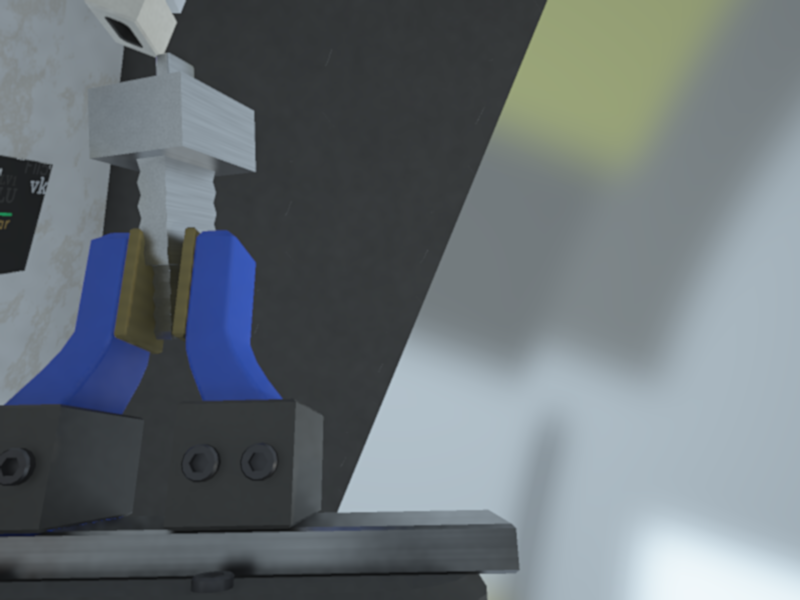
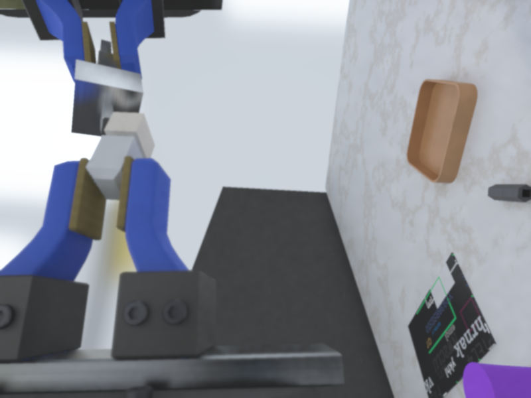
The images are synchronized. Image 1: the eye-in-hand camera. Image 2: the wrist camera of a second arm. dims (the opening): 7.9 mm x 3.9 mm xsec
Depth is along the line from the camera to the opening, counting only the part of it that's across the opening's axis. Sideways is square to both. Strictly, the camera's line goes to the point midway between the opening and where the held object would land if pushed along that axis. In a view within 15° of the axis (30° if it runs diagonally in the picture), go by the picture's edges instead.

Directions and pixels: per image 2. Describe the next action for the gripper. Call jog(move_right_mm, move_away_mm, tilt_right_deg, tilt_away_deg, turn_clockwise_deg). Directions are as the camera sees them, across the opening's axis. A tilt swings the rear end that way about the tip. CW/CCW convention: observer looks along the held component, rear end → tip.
jog(7.5, -6.0, 15, -15, 25)
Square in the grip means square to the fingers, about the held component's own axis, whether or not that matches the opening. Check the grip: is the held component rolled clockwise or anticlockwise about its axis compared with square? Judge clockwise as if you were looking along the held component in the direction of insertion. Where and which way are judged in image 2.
Anticlockwise
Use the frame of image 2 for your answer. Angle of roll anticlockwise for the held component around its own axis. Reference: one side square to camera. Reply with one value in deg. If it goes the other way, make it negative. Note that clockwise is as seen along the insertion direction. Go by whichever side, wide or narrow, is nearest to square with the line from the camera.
+8
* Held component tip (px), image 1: (175, 61)
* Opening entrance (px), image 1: (124, 32)
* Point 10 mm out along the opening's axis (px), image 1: (103, 82)
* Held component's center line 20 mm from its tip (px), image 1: (178, 170)
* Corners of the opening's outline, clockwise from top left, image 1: (104, 15), (126, 24), (143, 48), (122, 40)
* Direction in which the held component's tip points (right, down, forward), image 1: [-0.02, -1.00, 0.00]
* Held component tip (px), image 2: (107, 126)
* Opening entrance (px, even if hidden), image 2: (135, 128)
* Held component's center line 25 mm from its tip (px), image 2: (105, 84)
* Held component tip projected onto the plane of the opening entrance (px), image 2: (105, 129)
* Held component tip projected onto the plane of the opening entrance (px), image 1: (177, 55)
